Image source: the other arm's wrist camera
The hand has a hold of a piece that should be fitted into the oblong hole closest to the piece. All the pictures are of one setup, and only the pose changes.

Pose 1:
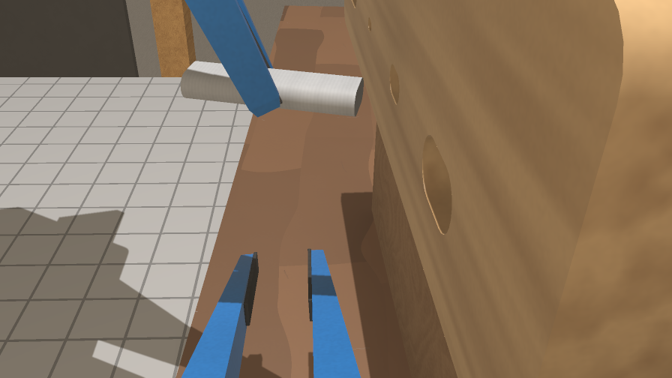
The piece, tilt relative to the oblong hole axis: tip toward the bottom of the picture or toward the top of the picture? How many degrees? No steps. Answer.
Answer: 7.0° down
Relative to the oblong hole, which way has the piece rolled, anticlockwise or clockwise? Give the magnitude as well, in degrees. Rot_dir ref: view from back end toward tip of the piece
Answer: 3.5° clockwise
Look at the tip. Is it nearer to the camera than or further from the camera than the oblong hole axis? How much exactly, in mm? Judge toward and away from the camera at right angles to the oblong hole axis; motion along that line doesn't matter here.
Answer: 1 mm nearer
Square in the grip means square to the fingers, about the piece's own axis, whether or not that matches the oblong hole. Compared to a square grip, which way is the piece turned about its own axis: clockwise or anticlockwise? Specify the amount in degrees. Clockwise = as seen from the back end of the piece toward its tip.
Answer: 19.2° clockwise

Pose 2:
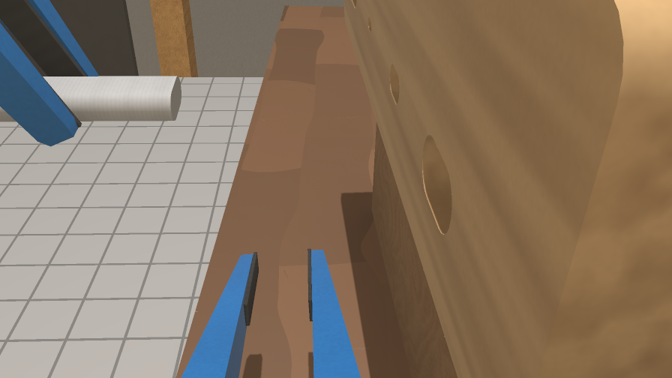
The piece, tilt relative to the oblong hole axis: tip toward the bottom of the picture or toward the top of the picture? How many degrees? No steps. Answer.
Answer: 1.1° down
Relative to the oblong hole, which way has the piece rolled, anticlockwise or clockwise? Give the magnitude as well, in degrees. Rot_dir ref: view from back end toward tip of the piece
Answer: 5.9° clockwise
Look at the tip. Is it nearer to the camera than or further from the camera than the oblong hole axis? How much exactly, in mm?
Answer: 9 mm nearer
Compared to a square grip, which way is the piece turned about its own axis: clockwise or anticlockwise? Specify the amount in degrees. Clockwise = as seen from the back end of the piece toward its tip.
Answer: 0.0°

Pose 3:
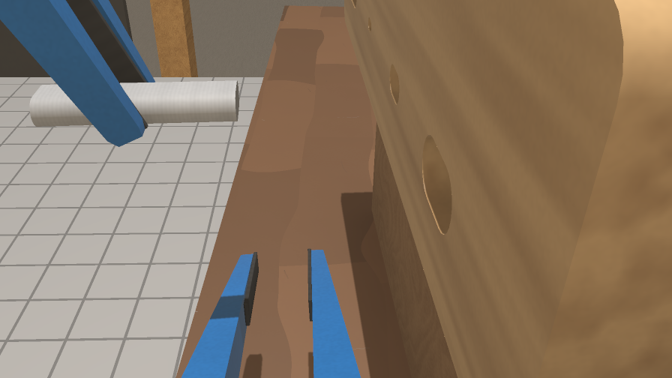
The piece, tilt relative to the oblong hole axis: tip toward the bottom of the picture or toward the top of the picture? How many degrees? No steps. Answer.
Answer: 0.0°
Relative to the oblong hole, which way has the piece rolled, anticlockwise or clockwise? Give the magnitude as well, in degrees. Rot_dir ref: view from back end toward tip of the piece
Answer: 0.0°
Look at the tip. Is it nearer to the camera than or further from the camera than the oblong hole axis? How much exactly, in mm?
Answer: 6 mm nearer
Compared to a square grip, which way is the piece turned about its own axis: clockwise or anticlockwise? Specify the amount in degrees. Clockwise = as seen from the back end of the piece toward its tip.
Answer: 0.0°
